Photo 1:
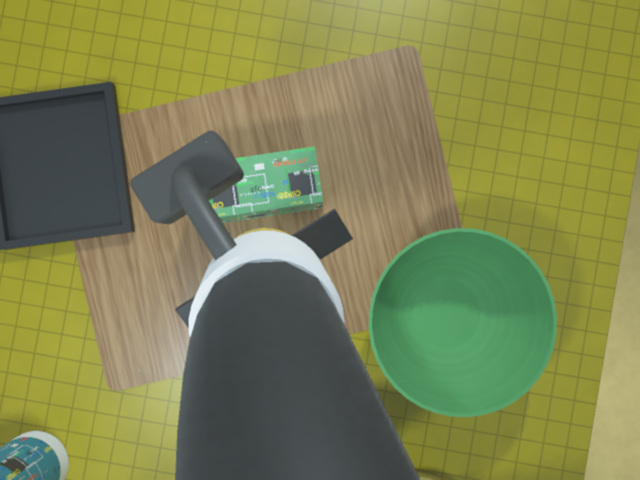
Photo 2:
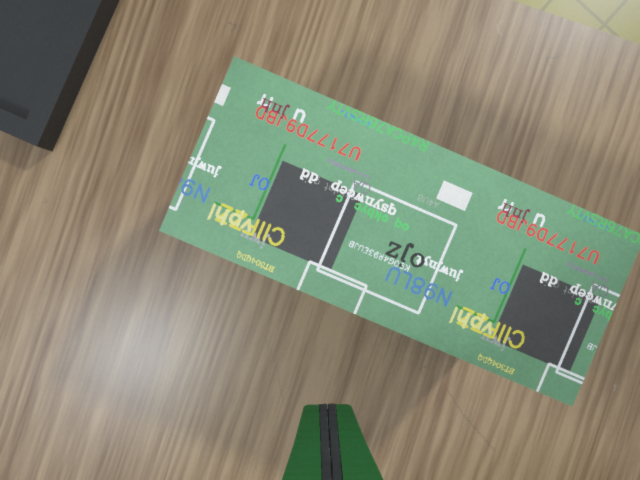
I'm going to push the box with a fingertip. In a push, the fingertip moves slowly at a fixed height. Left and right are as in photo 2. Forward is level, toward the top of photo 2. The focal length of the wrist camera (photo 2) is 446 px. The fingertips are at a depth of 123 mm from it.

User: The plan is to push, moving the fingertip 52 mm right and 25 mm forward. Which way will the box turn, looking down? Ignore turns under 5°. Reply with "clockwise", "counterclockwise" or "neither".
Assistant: counterclockwise
